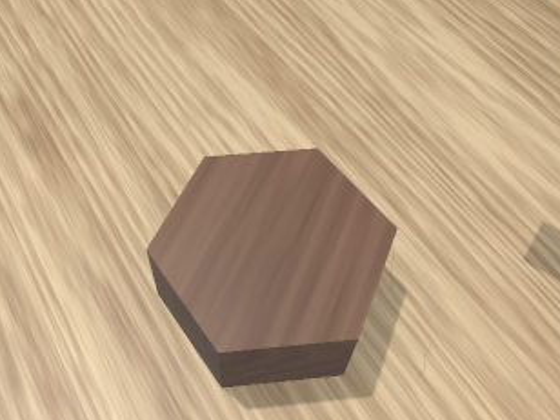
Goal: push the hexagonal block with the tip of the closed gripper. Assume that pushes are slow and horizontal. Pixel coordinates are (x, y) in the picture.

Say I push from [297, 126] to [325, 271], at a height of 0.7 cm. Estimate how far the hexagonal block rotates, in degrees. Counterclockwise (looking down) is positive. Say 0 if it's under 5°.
-37
